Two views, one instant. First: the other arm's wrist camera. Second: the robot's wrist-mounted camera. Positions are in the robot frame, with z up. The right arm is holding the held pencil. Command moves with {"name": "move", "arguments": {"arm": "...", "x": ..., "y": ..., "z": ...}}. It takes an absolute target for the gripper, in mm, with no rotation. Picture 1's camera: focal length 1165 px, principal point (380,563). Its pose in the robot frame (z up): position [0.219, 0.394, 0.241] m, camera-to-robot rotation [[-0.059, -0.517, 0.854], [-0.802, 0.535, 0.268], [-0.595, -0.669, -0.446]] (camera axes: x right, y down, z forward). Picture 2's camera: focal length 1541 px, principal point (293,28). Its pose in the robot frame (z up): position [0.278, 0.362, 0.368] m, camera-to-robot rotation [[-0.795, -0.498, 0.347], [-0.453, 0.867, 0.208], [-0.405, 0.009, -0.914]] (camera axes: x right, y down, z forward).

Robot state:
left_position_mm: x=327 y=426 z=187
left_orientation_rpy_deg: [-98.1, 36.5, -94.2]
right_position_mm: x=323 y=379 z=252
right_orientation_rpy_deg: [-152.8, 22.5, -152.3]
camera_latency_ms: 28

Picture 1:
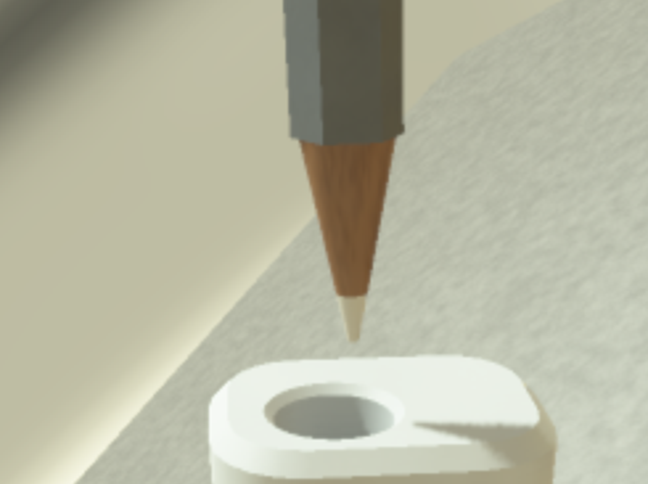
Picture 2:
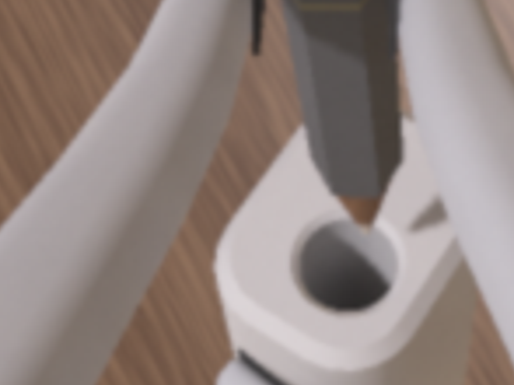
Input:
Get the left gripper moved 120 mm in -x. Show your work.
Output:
Now at x=327 y=426 z=187
Move by x=-120 y=0 z=0
x: 327 - 120 = 207
y: 426 + 0 = 426
z: 187 + 0 = 187
Answer: {"name": "move", "arguments": {"arm": "left", "x": 207, "y": 426, "z": 187}}

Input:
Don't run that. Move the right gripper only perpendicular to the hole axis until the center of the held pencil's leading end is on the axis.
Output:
{"name": "move", "arguments": {"arm": "right", "x": 324, "y": 380, "z": 253}}
